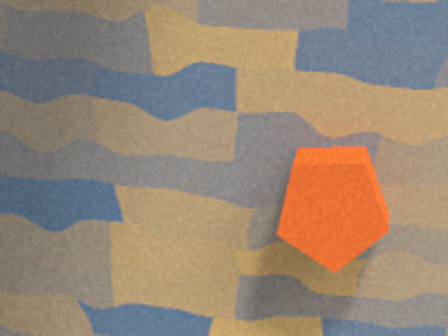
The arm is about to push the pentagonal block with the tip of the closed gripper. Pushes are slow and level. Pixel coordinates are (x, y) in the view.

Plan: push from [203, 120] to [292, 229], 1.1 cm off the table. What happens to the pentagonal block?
It slides, and turns counterclockwise by about 25° (seen from above).
